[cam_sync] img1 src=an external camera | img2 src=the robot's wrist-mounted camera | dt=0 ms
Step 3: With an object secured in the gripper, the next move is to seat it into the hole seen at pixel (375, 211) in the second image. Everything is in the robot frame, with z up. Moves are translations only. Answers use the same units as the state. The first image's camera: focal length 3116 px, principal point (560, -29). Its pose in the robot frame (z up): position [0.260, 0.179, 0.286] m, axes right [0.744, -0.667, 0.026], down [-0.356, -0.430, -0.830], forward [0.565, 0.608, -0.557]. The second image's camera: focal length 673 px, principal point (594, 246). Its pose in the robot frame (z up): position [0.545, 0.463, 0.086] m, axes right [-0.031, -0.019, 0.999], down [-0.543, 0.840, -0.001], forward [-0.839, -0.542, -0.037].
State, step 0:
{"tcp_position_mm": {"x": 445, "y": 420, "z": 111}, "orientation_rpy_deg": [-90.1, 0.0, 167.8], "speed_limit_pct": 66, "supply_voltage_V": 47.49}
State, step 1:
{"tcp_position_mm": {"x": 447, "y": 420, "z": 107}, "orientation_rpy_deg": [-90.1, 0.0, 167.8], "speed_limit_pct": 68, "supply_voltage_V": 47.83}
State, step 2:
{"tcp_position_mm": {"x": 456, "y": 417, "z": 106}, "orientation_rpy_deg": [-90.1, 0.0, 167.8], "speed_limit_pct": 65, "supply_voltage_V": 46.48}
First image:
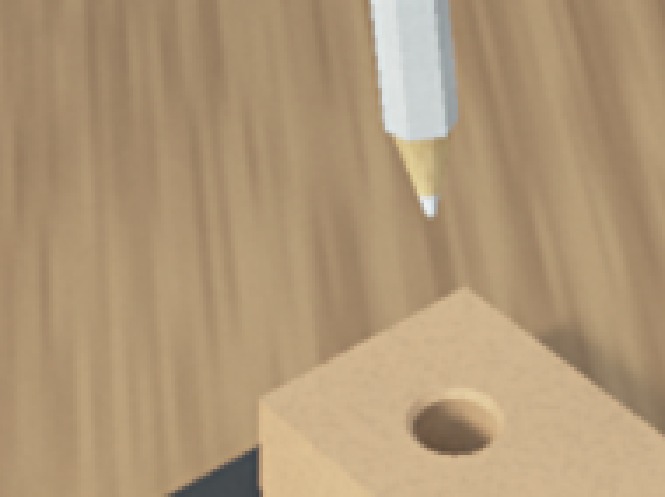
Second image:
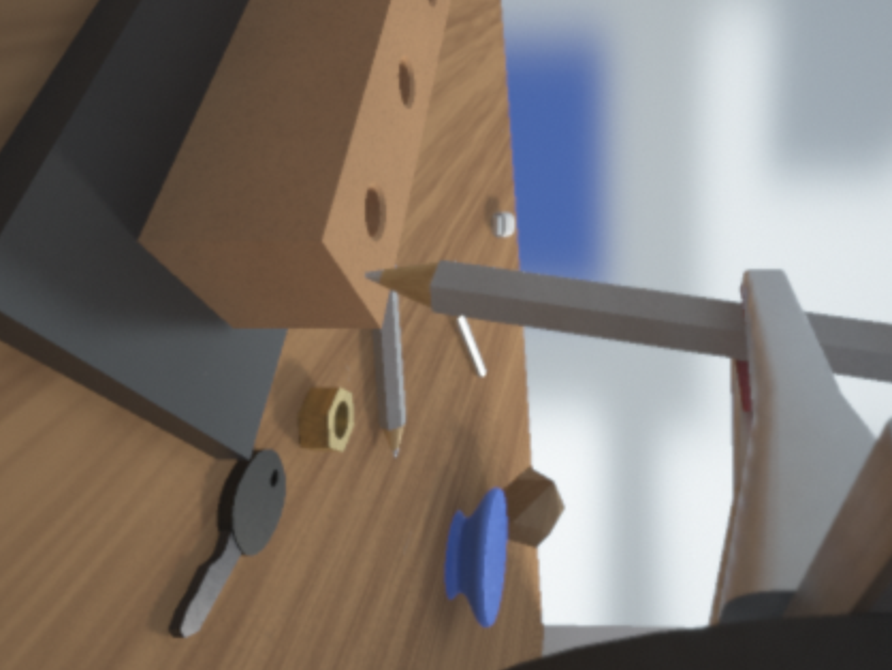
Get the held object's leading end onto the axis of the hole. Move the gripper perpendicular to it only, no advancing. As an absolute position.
{"x": 440, "y": 393, "z": 106}
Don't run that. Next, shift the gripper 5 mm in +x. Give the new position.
{"x": 461, "y": 417, "z": 106}
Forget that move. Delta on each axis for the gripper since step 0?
{"x": 11, "y": -3, "z": -5}
